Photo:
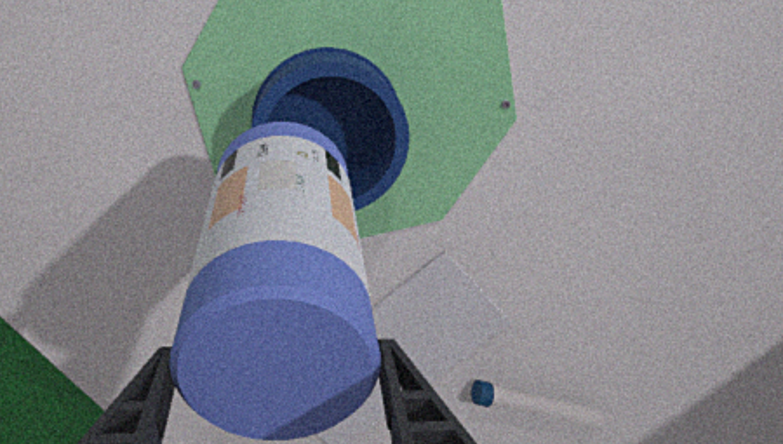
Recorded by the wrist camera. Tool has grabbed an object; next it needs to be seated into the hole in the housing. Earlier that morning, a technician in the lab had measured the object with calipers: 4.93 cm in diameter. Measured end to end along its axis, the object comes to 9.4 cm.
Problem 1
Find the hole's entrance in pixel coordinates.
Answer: (330, 142)
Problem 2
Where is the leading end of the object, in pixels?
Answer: (282, 179)
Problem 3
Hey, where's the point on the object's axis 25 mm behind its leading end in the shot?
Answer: (281, 215)
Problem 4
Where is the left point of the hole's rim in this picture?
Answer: (264, 146)
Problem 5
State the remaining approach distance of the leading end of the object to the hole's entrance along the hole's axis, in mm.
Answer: Unclear from this far: about 19 to 44 mm. A closer look would help.
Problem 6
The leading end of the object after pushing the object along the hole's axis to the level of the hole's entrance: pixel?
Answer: (284, 153)
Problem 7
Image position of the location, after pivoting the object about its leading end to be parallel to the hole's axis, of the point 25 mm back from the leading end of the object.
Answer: (280, 205)
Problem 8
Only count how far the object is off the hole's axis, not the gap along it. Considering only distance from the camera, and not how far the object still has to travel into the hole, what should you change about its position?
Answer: Move it closer to the camera
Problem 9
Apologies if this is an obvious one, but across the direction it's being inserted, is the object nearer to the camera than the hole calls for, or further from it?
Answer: further
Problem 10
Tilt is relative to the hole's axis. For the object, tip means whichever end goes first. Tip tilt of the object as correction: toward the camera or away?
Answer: As correction, the tip should be tilted 9° away from the camera.
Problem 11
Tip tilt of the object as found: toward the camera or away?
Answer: As found, the tip is tilted 9° toward the camera.
